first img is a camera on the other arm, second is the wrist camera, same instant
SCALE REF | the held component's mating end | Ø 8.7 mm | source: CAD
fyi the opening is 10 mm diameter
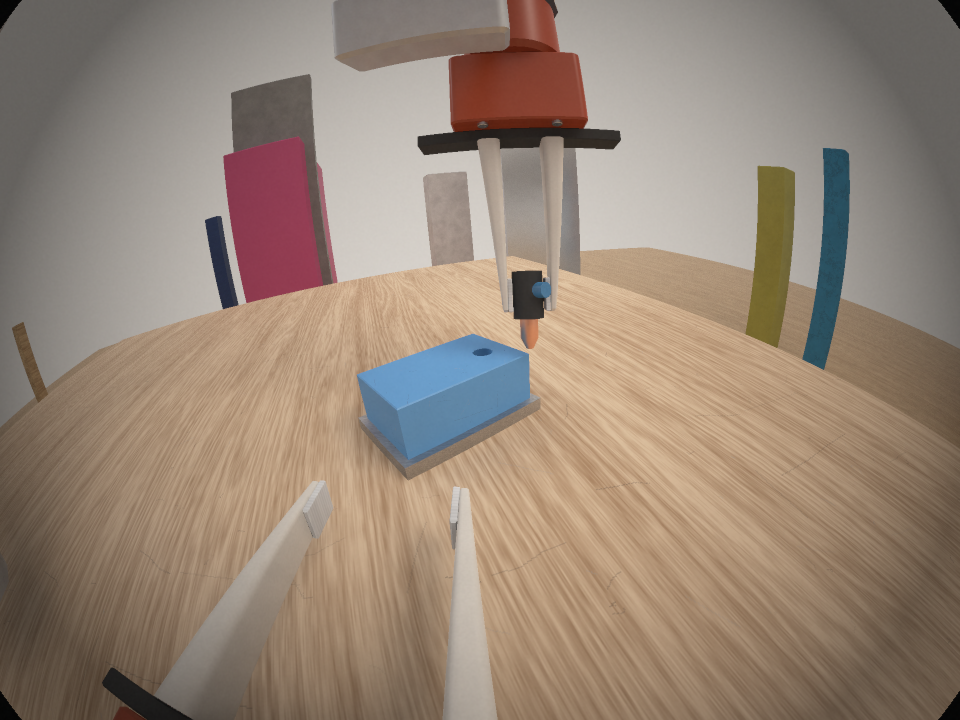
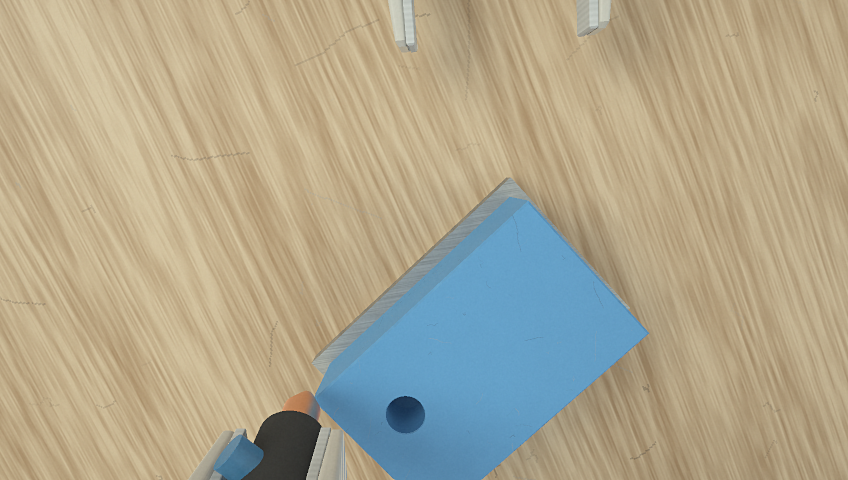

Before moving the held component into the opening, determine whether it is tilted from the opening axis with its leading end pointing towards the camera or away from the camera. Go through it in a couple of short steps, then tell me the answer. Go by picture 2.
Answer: Leading end at [306, 396]
20 mm back along its center line: [286, 456]
If it were straight, that would be at [285, 438]
The difference has a component of 18.2 px away from the camera
At about 4.54 px/mm, that's 18.2 / 4.54 = 4.0 mm
Its rear end leans asin(4.0 / 20) = 12° that way, so its leading end points towards the camera
So: Towards

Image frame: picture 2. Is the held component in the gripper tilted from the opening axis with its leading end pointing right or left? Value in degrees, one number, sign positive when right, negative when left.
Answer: -3
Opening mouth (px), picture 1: [482, 351]
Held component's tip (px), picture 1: [530, 348]
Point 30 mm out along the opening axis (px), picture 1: [477, 295]
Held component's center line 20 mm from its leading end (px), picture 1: [528, 307]
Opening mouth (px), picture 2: [405, 415]
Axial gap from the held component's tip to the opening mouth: 3.7 mm
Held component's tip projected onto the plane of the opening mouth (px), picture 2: [309, 390]
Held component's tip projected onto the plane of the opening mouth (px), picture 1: [530, 355]
